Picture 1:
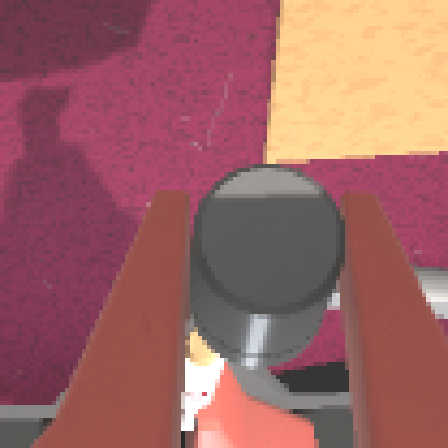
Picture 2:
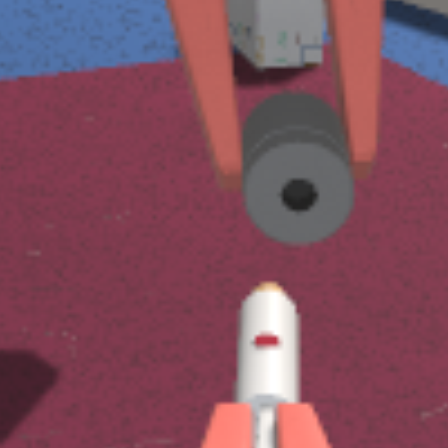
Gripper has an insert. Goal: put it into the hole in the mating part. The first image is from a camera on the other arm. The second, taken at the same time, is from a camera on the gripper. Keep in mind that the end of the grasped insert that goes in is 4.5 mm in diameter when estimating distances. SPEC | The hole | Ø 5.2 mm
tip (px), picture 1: (203, 341)
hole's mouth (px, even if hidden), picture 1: (255, 297)
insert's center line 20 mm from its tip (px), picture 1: (194, 373)
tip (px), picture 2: (268, 297)
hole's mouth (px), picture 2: (299, 195)
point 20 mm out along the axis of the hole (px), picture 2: (306, 254)
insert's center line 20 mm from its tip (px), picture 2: (267, 379)
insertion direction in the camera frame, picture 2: [0.03, -0.31, 0.95]
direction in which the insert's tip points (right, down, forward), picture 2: [0.07, -0.32, 0.95]
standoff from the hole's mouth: 2.88 cm
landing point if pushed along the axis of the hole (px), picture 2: (263, 207)
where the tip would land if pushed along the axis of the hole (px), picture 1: (211, 282)
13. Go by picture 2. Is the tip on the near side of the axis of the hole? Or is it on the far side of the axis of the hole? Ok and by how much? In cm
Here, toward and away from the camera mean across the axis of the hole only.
0.15 cm to the far side
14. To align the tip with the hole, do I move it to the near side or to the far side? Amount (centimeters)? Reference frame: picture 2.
0.15 cm to the near side
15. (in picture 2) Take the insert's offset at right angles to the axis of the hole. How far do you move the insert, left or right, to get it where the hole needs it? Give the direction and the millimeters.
5.5 mm right
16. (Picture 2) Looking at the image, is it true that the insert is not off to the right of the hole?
Yes
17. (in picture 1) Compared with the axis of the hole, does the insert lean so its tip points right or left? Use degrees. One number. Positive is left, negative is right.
-2
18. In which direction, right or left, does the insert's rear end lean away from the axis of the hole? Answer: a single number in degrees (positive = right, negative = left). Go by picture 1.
-2
